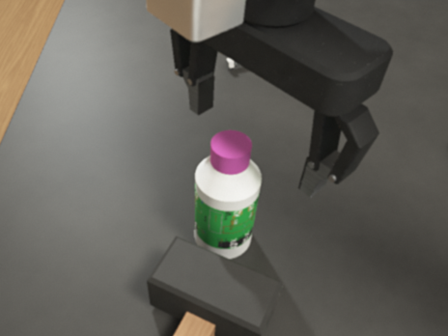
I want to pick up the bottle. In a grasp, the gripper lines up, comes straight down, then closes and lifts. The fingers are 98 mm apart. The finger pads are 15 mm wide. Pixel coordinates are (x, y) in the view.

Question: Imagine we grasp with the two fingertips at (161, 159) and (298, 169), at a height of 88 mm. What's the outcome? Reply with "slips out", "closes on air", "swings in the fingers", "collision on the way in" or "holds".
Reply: holds
